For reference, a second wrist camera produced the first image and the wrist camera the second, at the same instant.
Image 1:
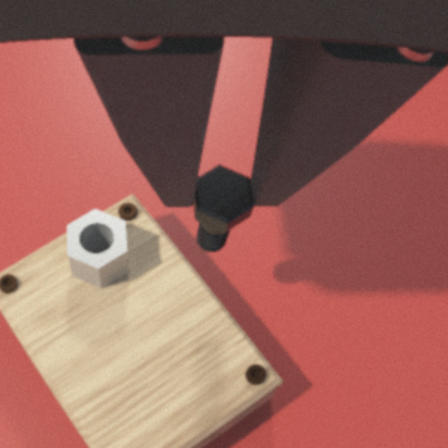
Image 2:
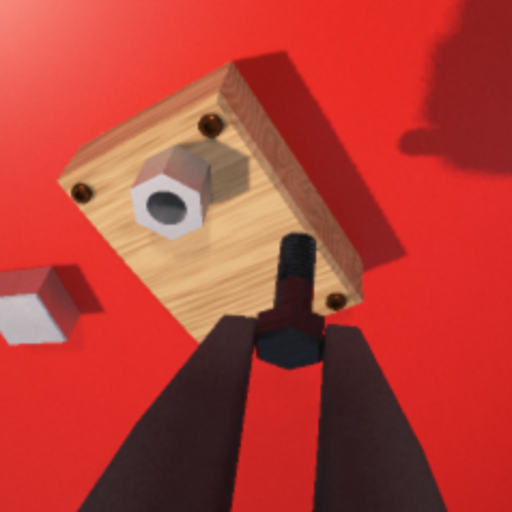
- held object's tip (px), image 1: [211, 238]
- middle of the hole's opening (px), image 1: [96, 238]
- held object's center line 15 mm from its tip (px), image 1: [217, 215]
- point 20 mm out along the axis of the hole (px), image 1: [90, 196]
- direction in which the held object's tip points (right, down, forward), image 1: [0.00, 0.27, 0.96]
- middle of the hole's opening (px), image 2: [166, 208]
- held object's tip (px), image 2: [298, 243]
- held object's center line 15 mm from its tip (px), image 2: [293, 298]
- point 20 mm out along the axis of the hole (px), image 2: [142, 267]
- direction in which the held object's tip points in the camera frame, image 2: [0.09, -0.60, 0.79]
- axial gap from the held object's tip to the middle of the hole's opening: 4 mm
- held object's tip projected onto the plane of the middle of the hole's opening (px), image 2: [299, 232]
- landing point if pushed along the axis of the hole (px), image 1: [210, 246]

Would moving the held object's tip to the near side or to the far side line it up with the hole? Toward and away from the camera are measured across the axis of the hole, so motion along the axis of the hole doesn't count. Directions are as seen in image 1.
far side

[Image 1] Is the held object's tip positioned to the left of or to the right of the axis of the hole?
right

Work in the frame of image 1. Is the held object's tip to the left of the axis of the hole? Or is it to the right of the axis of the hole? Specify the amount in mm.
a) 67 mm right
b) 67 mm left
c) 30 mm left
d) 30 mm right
d

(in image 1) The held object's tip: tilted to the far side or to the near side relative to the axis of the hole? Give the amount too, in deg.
7 deg to the far side

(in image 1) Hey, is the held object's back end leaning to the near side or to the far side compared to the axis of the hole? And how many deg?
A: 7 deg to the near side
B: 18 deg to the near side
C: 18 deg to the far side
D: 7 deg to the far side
A
